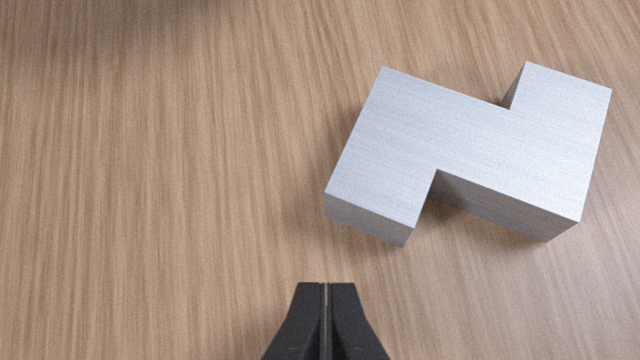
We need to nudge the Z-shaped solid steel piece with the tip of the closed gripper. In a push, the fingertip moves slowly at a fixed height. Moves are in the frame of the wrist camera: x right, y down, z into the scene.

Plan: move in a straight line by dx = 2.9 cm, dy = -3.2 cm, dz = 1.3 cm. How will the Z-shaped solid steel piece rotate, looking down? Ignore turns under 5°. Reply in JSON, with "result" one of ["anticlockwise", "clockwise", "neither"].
{"result": "neither"}

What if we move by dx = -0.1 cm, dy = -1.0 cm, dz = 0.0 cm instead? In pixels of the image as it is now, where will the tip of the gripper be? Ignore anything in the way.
[321, 283]

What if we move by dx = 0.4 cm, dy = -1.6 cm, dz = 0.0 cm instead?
[340, 263]

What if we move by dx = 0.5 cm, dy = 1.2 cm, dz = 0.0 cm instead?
[342, 358]
